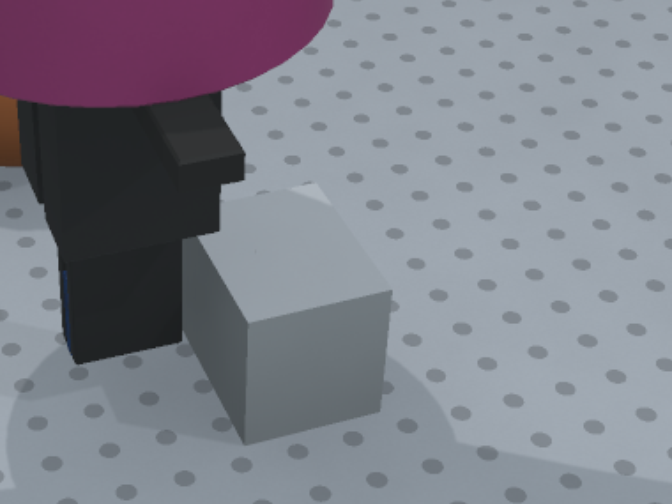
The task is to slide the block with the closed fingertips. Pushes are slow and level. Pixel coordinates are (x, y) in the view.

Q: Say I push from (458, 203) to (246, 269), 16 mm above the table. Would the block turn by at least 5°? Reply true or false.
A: true
